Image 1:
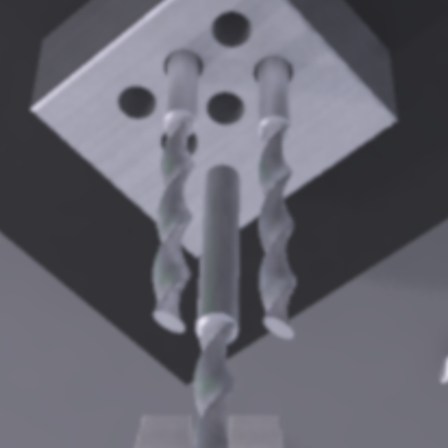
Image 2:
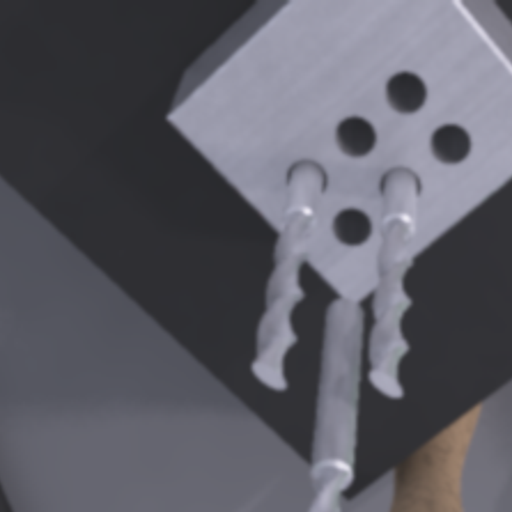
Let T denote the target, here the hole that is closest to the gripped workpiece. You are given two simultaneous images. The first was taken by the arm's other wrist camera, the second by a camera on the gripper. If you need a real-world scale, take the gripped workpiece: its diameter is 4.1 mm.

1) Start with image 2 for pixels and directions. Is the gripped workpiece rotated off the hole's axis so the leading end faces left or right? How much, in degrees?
Left, 1°
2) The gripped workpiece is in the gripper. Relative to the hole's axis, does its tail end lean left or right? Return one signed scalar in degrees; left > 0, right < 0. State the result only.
-1
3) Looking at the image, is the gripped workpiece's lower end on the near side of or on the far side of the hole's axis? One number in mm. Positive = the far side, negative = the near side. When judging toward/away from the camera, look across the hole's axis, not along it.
-3
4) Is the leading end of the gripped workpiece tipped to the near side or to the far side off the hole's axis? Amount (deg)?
Near side, 6°
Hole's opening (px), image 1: (231, 29)
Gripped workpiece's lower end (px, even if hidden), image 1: (222, 178)
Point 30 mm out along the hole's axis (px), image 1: (229, 167)
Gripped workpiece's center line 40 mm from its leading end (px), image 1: (215, 392)
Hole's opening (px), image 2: (352, 227)
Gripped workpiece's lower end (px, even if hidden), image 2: (345, 312)
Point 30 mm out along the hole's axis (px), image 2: (338, 337)
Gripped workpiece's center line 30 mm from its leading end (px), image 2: (331, 477)
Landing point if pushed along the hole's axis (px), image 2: (358, 208)
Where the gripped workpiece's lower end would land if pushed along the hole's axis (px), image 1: (225, 46)
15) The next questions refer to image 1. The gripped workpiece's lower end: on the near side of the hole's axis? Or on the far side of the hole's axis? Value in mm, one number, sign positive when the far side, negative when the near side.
2
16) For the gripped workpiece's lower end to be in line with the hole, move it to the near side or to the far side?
Near side
